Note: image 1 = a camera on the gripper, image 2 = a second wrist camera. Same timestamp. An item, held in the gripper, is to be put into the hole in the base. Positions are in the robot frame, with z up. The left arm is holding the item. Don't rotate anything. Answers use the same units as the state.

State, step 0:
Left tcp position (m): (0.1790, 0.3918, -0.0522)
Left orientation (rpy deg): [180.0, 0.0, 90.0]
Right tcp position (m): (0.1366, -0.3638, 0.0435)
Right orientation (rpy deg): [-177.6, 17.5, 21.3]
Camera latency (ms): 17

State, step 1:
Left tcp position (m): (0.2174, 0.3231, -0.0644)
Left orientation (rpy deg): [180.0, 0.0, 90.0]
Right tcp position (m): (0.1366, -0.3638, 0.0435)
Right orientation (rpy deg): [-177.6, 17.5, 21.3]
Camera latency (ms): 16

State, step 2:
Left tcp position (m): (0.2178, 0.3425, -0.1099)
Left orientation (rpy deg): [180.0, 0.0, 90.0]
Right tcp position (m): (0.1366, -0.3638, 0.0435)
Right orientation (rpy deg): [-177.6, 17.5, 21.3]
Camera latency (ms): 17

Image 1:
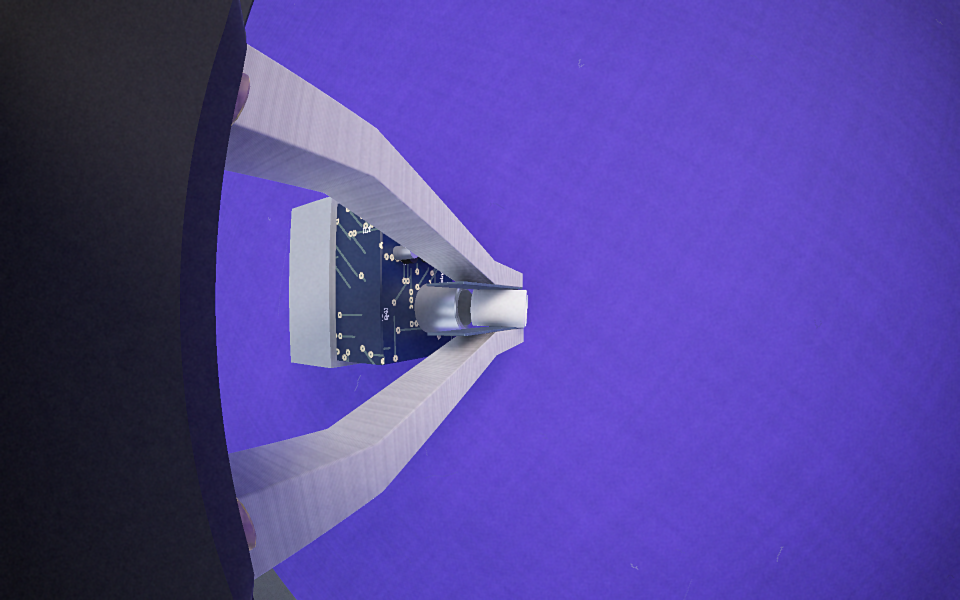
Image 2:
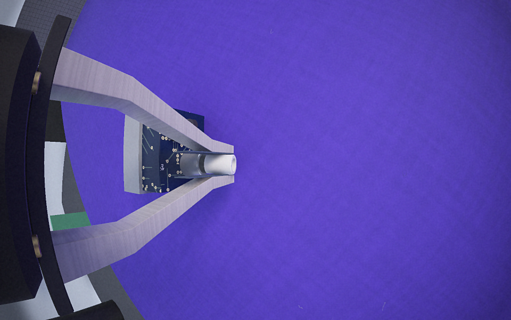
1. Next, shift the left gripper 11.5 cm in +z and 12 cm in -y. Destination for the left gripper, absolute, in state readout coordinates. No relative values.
(0.2178, 0.2225, 0.0051)
